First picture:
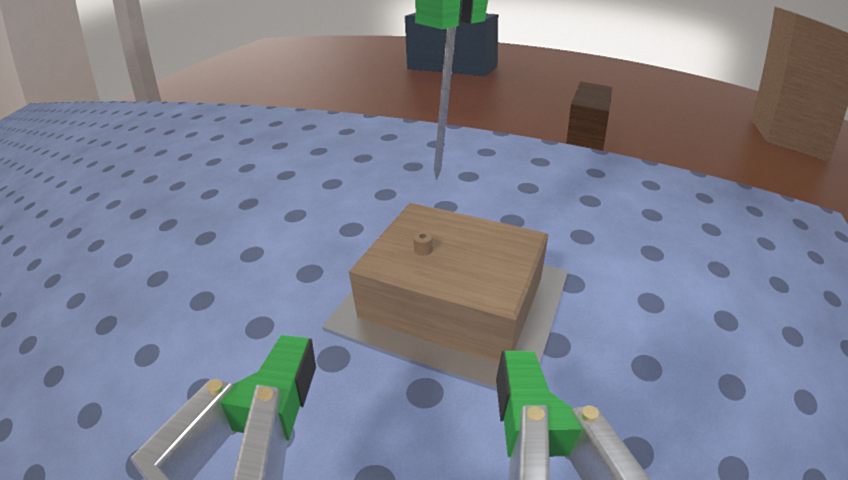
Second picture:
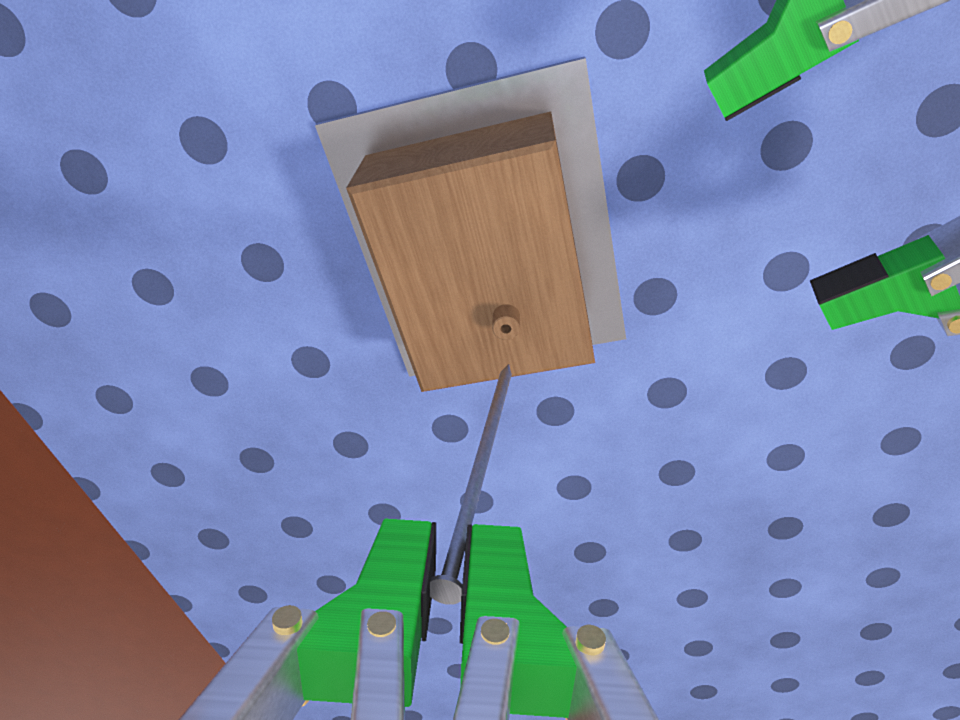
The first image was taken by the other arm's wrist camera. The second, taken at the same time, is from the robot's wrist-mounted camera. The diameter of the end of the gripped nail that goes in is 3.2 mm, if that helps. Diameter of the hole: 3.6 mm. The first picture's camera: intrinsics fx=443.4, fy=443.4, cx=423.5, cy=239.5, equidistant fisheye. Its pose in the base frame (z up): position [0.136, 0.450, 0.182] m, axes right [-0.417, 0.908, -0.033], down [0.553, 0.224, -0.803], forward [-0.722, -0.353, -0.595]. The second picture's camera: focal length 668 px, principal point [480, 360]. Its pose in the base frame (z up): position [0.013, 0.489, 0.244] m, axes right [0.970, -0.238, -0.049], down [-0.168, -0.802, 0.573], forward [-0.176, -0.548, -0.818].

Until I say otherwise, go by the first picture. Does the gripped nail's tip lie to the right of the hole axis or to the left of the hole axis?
right
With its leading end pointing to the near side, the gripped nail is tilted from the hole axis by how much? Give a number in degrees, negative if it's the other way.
5
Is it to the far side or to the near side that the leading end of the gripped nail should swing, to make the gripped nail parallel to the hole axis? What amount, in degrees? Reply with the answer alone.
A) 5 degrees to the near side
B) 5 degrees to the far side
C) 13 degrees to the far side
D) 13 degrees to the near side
B
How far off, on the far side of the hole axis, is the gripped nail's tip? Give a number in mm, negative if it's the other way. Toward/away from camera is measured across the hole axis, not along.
-7
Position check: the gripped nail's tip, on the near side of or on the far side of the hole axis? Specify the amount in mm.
7 mm to the near side
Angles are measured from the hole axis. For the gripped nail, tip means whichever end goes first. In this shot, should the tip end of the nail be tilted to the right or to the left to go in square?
It should be tilted to the right.
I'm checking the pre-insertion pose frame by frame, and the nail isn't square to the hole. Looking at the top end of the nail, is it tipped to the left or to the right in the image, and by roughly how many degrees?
To the right, about 6°
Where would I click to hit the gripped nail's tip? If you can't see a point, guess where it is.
[436, 179]
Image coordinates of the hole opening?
[422, 236]
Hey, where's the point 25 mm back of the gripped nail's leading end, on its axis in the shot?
[442, 122]
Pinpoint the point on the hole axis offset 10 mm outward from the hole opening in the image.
[422, 218]
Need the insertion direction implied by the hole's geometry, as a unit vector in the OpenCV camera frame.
[0.03, 0.80, 0.60]
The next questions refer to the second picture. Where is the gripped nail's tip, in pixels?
[508, 364]
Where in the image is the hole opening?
[505, 328]
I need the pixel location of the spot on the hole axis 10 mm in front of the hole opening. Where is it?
[505, 345]
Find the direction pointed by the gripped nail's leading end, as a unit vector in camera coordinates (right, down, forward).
[0.19, -0.54, 0.82]
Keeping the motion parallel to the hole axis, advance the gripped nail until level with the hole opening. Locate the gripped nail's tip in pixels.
[509, 303]
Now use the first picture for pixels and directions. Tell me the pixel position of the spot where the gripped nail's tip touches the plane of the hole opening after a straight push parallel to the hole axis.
[437, 244]
